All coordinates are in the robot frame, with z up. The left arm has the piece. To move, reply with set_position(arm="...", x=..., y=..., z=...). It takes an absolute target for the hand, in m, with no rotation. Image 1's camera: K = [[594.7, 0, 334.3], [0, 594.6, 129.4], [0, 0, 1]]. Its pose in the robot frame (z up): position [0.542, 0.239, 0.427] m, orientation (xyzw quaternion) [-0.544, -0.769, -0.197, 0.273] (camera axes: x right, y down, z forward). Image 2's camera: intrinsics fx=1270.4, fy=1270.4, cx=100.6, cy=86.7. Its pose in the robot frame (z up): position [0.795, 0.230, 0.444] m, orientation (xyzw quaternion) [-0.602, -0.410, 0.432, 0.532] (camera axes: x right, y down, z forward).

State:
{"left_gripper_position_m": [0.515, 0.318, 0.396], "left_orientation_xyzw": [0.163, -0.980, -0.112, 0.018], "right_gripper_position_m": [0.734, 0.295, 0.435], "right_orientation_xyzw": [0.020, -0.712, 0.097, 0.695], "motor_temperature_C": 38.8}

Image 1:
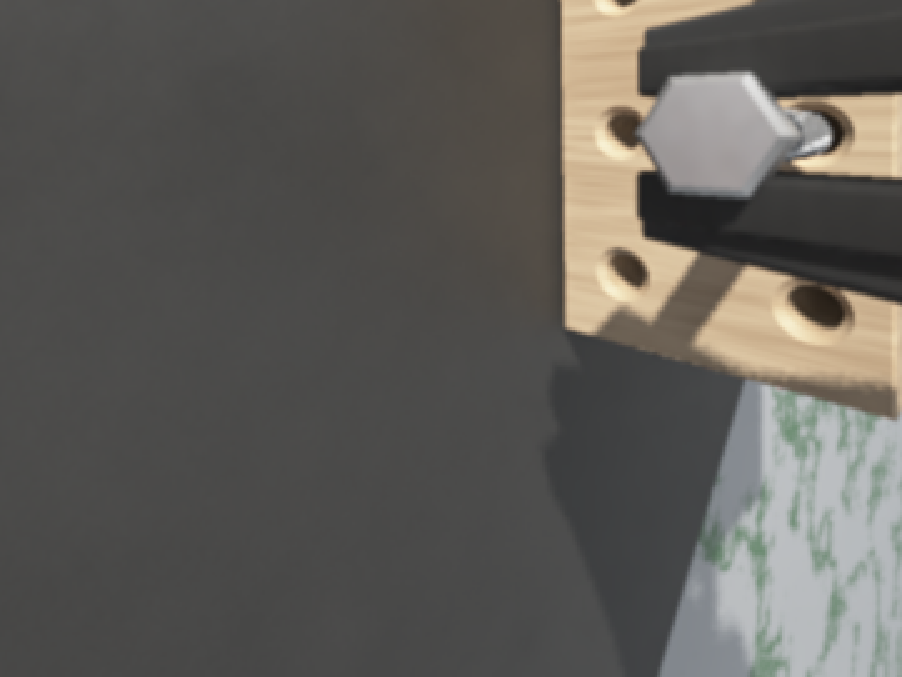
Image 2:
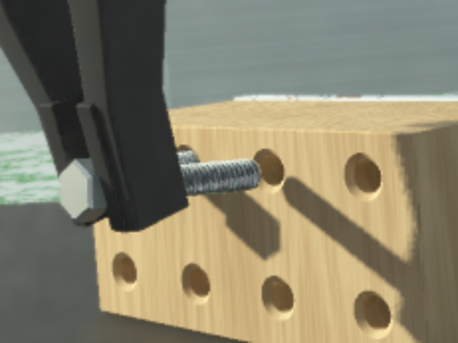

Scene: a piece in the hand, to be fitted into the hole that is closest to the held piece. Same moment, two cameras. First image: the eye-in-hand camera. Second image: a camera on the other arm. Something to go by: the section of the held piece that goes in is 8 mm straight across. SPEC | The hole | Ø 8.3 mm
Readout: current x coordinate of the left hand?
0.515 m
